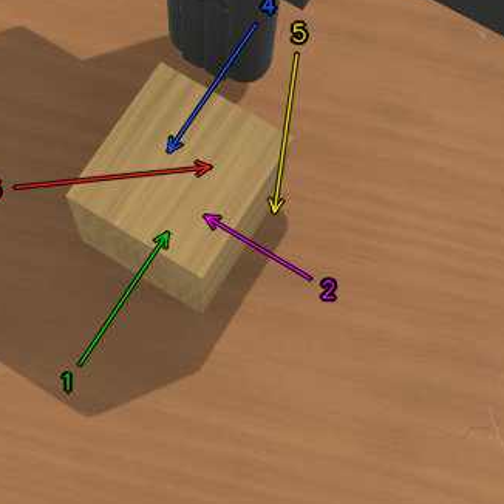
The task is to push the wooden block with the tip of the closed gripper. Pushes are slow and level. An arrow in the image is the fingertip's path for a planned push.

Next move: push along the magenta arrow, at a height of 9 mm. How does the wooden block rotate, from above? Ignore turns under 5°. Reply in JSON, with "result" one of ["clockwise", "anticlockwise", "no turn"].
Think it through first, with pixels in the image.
The push goes from (310, 278) to (205, 216).
In the image, it goes mostly left.
The center of mass is at (182, 191). Projected to the push's height, it's at (182, 202).
The push's line passes through the center of mass.
Pushing left, through the center of mass, slides it with almost no turn.
Answer: {"result": "no turn"}
